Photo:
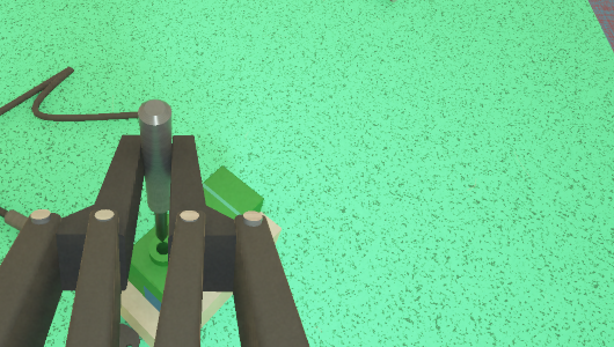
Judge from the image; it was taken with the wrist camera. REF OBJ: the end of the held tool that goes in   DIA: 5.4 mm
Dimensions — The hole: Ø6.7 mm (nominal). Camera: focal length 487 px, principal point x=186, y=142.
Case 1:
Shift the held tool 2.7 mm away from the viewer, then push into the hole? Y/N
Yes. It's already straight, so go ahead.
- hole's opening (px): x=163, y=247
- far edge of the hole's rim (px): x=162, y=241
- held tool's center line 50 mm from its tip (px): x=159, y=187
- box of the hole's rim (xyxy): [156, 241, 170, 254]
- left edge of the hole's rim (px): x=156, y=248
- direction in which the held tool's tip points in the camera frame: [-0.02, 0.58, 0.82]
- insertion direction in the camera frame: [-0.02, 0.58, 0.81]
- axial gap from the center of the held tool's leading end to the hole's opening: 13.9 mm
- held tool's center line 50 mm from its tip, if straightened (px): x=159, y=186
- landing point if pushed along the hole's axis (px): x=163, y=253
